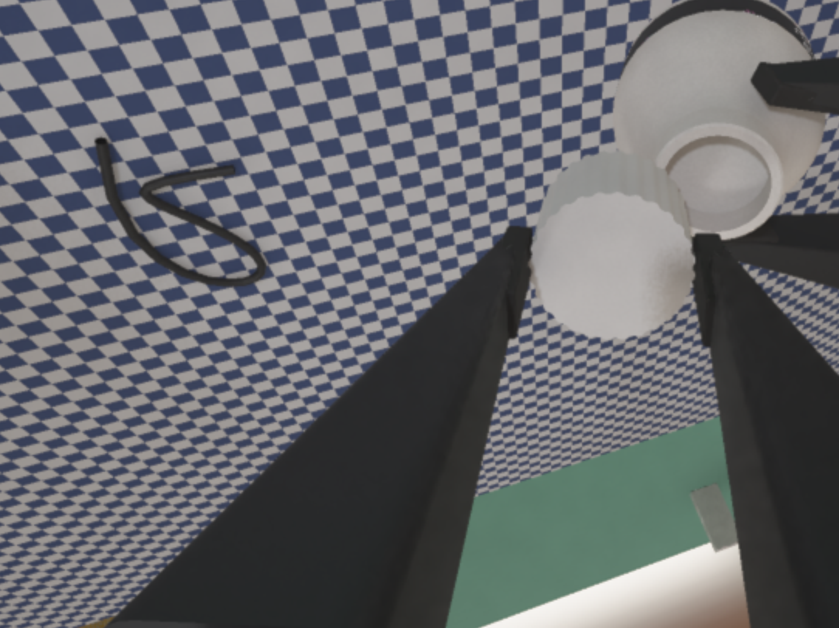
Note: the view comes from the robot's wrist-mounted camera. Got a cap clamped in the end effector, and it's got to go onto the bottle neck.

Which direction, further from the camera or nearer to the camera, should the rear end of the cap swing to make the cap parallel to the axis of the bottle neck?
Further
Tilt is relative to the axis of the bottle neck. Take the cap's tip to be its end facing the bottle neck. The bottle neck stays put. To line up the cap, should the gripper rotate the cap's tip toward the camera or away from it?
Rotate the tip 8° toward the camera.
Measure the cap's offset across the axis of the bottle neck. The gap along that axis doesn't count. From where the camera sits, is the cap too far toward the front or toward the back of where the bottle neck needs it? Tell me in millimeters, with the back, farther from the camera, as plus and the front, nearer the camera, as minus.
+12 mm
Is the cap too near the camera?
No
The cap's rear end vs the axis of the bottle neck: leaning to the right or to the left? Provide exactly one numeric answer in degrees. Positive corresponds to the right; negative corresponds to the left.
5
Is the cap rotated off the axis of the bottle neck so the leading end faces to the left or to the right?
Left
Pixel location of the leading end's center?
[613, 220]
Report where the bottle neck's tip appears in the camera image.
[716, 185]
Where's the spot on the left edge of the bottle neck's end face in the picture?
[653, 178]
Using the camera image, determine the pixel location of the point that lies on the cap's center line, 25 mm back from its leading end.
[612, 263]
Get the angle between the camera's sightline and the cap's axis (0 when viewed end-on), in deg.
24°
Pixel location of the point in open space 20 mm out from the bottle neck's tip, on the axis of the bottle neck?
[715, 226]
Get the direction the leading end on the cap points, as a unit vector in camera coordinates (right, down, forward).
[0.03, -0.48, 0.88]
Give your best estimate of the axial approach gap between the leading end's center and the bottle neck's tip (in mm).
3 mm
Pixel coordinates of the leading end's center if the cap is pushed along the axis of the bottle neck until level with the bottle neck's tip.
[615, 214]
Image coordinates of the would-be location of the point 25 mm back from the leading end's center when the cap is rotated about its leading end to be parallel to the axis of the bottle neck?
[601, 275]
